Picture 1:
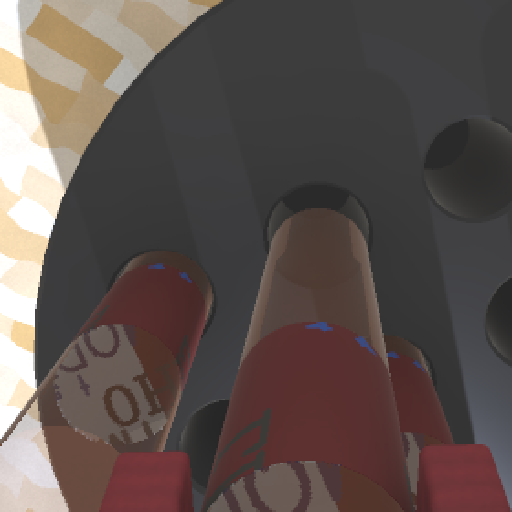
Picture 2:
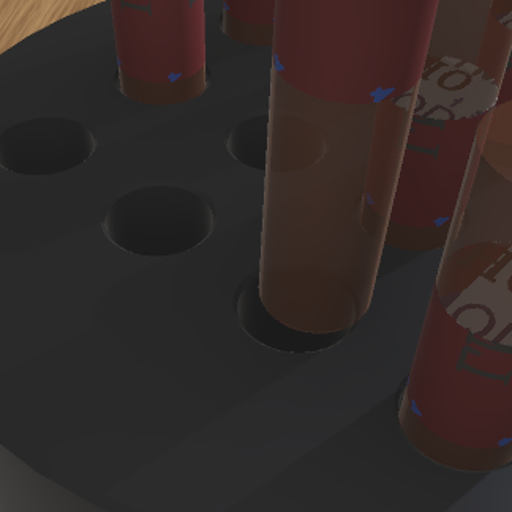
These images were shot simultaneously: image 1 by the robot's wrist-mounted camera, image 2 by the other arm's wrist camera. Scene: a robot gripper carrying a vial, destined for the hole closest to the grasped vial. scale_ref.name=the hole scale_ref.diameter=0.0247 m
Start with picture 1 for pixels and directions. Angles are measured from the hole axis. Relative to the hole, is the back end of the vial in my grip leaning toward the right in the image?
No

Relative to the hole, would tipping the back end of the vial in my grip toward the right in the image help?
Yes

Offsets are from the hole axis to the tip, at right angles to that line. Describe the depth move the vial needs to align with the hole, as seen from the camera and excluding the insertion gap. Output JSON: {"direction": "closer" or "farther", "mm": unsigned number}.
{"direction": "closer", "mm": 4.1}

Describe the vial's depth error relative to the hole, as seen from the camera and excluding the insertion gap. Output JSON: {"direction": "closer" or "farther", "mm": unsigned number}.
{"direction": "farther", "mm": 4.1}

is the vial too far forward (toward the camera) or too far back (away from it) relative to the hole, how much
too far back, 4.1 mm
